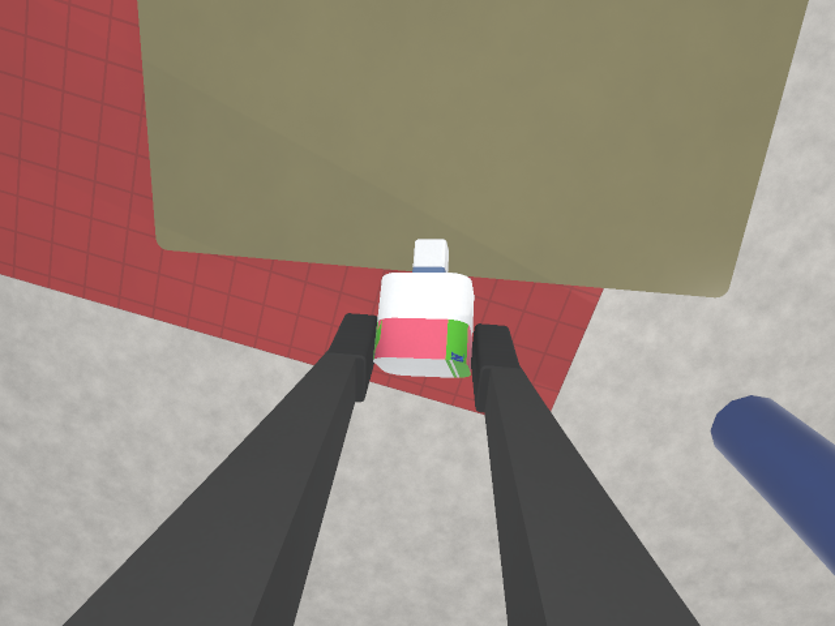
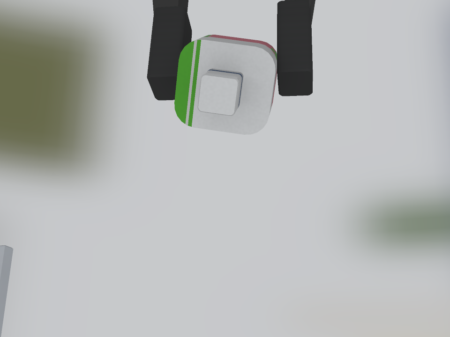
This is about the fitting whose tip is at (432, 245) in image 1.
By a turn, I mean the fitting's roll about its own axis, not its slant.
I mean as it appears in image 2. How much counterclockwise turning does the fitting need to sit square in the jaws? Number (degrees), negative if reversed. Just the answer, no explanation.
10
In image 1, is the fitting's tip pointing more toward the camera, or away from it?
Away
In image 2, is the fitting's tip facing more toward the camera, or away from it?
Toward
